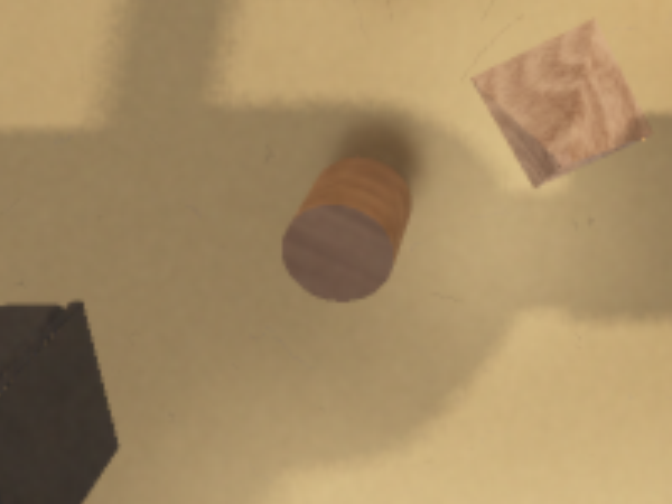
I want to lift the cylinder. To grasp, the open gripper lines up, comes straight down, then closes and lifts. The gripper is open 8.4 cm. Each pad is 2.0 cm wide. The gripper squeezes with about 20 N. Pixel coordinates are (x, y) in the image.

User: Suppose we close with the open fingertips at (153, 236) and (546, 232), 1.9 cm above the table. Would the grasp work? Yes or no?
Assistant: Yes
